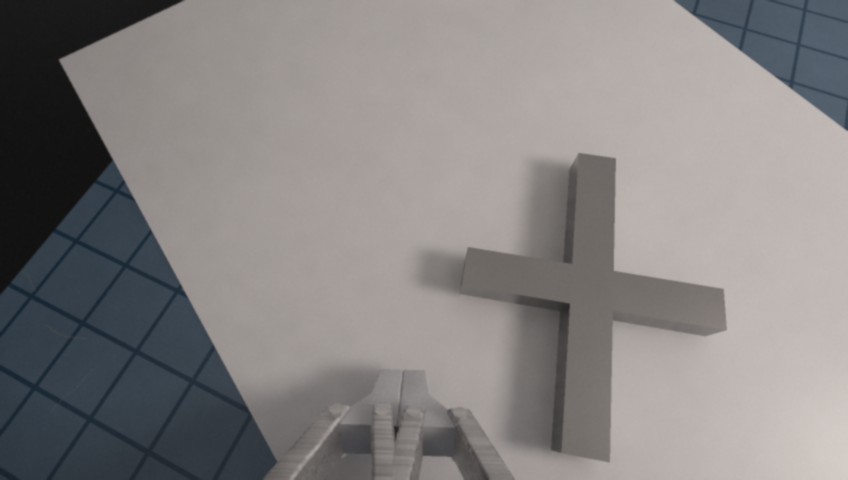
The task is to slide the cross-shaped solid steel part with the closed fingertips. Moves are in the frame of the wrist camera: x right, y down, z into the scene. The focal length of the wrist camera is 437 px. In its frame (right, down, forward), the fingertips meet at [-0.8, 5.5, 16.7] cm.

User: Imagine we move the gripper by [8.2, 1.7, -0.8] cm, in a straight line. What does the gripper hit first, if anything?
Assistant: The cross-shaped solid steel part

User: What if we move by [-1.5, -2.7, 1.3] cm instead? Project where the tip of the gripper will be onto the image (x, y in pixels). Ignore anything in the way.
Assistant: [367, 307]
